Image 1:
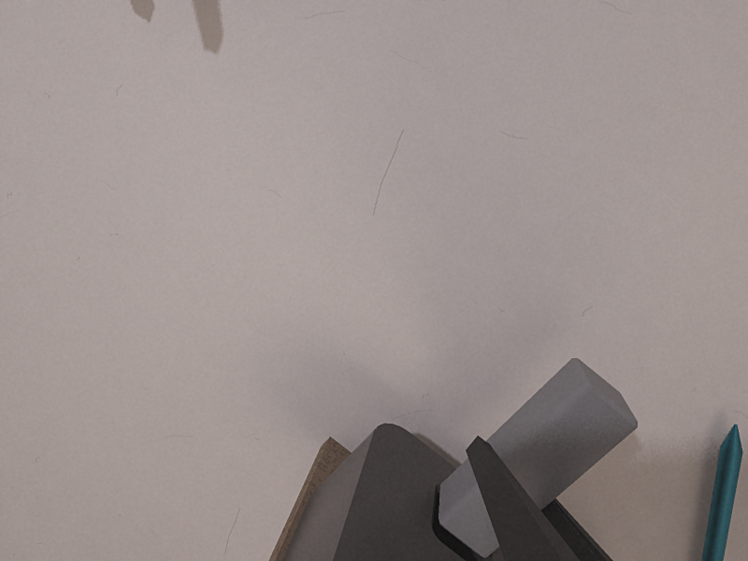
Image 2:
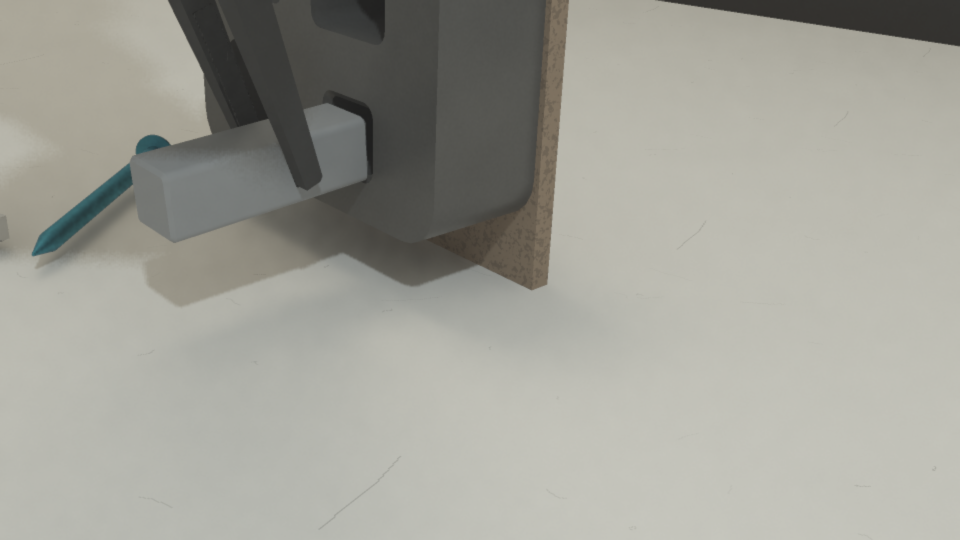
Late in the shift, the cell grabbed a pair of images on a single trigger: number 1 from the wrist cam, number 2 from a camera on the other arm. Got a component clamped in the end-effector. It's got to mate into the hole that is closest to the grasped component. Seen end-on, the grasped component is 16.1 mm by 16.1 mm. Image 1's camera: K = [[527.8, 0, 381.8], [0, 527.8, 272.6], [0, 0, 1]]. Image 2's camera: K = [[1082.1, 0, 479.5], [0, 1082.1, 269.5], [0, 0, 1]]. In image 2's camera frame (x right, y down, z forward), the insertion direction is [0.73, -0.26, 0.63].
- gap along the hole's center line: 0.6 mm
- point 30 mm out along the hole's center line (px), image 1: (543, 459)
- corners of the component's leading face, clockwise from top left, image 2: (329, 105), (365, 120), (368, 176), (332, 160)
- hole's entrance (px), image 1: (462, 526)
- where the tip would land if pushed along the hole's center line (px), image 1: (459, 522)

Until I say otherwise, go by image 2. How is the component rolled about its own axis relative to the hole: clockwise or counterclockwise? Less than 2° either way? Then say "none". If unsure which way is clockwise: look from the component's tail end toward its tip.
none

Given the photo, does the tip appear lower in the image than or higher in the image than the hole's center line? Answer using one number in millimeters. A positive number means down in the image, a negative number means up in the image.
1.0

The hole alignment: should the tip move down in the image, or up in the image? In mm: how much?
1.0 mm up
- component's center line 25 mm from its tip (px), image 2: (259, 167)

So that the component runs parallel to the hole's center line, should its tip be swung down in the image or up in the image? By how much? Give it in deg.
4° down

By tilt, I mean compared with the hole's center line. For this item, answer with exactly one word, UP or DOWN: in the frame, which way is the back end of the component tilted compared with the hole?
DOWN
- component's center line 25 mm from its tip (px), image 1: (526, 461)

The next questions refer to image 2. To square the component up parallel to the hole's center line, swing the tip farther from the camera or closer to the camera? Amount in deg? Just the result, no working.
1° farther

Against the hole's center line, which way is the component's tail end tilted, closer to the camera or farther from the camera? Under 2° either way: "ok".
ok
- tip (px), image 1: (460, 520)
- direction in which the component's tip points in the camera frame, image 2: [0.73, -0.31, 0.60]

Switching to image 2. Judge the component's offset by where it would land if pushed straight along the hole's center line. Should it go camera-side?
No.

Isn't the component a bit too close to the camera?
Yes
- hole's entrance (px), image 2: (347, 136)
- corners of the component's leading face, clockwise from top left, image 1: (441, 486), (480, 518), (482, 558), (438, 523)
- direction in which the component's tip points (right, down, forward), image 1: [-0.61, 0.74, 0.29]
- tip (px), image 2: (348, 140)
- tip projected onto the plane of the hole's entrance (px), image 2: (350, 140)

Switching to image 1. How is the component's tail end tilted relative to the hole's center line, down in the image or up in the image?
up

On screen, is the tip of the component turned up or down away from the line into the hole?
down
